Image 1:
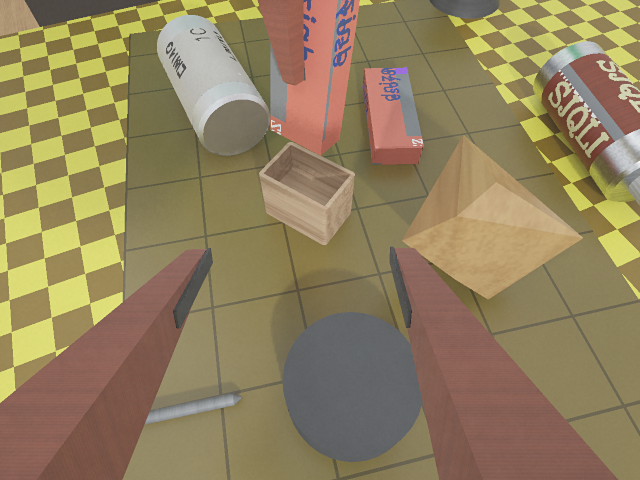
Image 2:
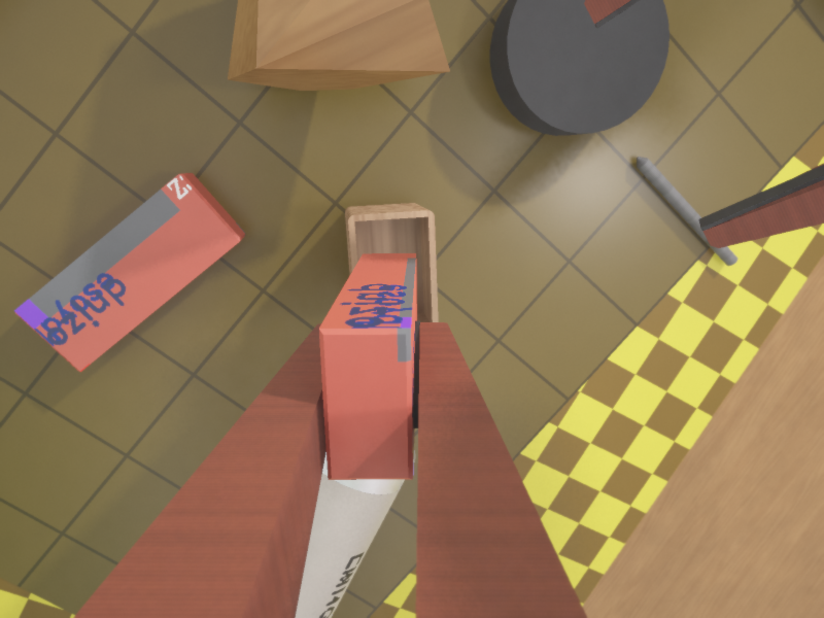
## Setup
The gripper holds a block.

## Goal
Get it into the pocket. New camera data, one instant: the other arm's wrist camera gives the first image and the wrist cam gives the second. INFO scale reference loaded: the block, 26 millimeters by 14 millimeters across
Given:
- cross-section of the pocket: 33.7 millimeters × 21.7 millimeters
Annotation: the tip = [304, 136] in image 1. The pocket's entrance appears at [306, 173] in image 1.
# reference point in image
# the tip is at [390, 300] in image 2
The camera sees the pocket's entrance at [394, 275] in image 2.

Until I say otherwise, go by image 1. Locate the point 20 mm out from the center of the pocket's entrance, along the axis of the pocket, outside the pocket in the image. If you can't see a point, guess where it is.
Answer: [305, 142]
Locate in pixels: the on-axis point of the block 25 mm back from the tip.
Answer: [308, 82]
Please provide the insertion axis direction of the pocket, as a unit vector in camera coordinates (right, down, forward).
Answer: [0.00, 0.54, 0.84]
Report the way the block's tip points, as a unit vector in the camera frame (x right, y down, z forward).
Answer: [-0.09, 0.65, 0.76]
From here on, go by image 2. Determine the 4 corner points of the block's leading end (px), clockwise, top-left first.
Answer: [366, 256], [413, 255], [414, 343], [369, 344]
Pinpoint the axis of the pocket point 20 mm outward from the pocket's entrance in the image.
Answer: [403, 290]
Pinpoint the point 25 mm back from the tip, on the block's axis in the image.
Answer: [384, 328]
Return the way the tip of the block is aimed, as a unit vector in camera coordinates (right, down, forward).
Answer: [0.02, -0.27, 0.96]
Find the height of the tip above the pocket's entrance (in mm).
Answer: 19.0
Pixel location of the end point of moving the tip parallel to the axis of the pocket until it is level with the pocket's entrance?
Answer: [383, 285]
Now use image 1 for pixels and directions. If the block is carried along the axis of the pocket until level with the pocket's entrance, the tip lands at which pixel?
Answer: [306, 166]
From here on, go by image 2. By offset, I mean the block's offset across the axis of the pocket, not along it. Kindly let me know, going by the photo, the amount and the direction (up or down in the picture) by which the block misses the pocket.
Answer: Down, 3.0 mm
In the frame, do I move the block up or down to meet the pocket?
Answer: up
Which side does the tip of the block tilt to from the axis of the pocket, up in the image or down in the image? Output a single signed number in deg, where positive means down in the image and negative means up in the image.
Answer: -1
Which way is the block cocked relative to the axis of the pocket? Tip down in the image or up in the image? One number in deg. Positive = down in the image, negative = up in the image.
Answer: -1
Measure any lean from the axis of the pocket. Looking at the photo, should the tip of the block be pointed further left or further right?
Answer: It should be pointed further left.
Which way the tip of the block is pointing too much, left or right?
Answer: It points too much to the right.
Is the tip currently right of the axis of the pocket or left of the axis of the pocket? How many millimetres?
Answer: 3.3 mm left
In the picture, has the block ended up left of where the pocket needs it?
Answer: Yes
